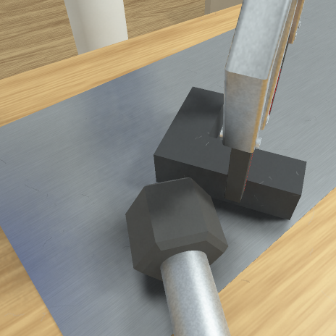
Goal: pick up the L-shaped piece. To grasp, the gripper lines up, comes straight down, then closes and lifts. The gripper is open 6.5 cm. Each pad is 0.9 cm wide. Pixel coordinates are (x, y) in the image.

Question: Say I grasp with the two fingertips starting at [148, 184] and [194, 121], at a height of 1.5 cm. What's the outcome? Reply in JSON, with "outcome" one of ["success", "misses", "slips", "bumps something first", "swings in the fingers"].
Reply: {"outcome": "bumps something first"}
